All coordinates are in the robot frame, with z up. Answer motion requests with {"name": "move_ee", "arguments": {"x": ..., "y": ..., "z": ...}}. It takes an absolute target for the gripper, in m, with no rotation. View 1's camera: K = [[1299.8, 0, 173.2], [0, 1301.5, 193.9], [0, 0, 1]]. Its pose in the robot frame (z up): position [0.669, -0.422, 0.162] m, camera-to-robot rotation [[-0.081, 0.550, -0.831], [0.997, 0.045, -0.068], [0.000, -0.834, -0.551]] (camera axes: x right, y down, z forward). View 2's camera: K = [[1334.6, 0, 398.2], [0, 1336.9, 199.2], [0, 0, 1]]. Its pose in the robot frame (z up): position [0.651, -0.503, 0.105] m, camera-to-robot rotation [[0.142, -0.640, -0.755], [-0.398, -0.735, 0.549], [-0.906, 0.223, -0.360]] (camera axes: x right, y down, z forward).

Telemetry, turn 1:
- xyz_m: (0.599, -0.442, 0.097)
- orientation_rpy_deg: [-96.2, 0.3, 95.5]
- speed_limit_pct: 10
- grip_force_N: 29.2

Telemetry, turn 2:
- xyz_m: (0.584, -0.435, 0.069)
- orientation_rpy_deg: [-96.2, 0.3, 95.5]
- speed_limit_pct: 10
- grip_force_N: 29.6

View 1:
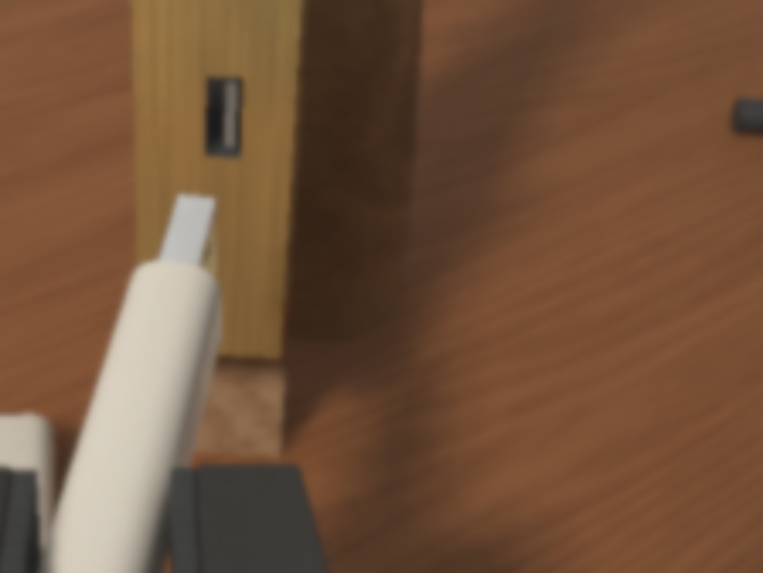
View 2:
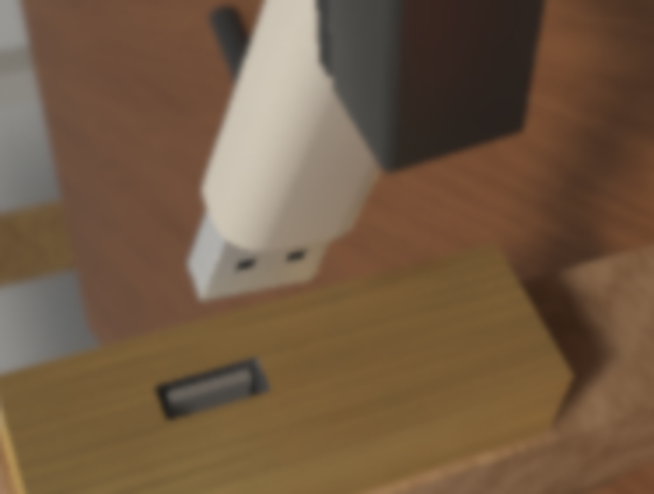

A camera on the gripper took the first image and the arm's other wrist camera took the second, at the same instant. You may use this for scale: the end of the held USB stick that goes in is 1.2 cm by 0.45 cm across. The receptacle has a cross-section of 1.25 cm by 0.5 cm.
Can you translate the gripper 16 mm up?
{"name": "move_ee", "arguments": {"x": 0.584, "y": -0.435, "z": 0.085}}

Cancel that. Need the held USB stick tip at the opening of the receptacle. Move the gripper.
{"name": "move_ee", "arguments": {"x": 0.561, "y": -0.433, "z": 0.071}}

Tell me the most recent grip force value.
29.6 N

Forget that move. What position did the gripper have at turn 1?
(0.599, -0.442, 0.097)
